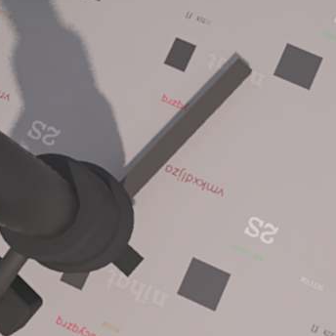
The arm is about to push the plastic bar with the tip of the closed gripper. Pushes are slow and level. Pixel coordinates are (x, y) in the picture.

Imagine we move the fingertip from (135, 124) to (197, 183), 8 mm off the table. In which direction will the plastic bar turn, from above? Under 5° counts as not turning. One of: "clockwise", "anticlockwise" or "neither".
anticlockwise
